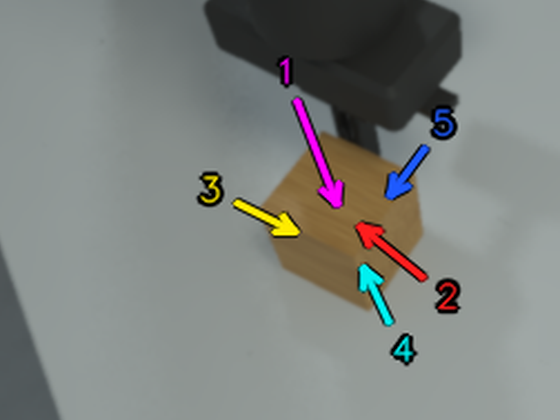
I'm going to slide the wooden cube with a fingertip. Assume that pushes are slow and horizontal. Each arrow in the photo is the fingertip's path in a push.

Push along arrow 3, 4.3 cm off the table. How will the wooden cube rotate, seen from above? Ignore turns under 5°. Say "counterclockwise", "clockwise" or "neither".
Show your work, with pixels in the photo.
The push goes from (237, 203) to (294, 231).
In the photo, it goes mostly right.
The center of mass is at (346, 222). Projected to the push's height, it's at (340, 203).
The push's line passes below the center of mass.
Pushing right, below the center of mass, turns it counterclockwise.
Answer: counterclockwise
